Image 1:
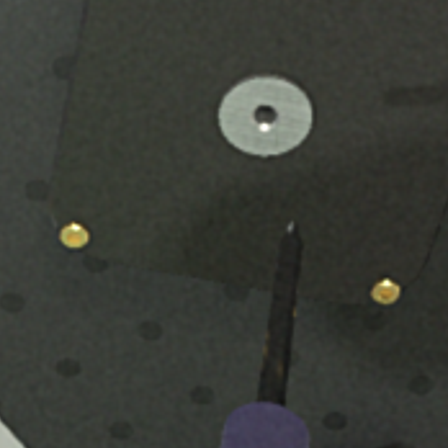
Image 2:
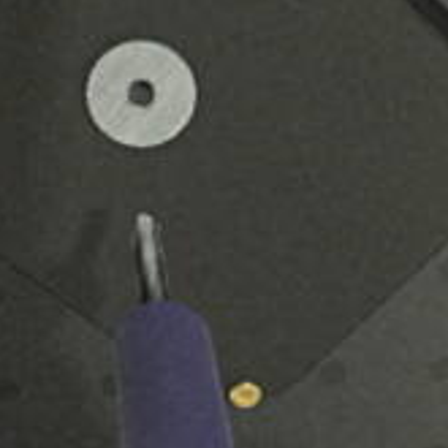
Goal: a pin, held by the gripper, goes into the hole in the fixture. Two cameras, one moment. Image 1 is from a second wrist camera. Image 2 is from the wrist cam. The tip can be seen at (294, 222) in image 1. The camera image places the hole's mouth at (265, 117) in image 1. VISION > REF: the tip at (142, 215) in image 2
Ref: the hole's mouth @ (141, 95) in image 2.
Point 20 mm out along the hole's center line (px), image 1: (269, 203)
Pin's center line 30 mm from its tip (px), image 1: (270, 405)
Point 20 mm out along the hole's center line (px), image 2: (141, 164)
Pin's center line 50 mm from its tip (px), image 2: (174, 431)
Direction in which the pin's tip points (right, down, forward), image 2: [-0.08, -0.54, 0.84]
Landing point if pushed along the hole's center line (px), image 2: (142, 121)
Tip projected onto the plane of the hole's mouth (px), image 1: (286, 107)
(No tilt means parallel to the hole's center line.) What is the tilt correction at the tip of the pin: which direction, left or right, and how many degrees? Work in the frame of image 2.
Right, 3.0°
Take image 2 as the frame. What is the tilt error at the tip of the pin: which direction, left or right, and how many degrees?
Left, 3.0°
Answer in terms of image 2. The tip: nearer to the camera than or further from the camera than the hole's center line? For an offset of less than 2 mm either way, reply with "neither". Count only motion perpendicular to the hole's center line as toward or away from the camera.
Further
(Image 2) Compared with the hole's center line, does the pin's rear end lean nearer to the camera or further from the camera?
Nearer
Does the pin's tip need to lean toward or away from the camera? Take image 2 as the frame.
It needs to lean toward the camera.
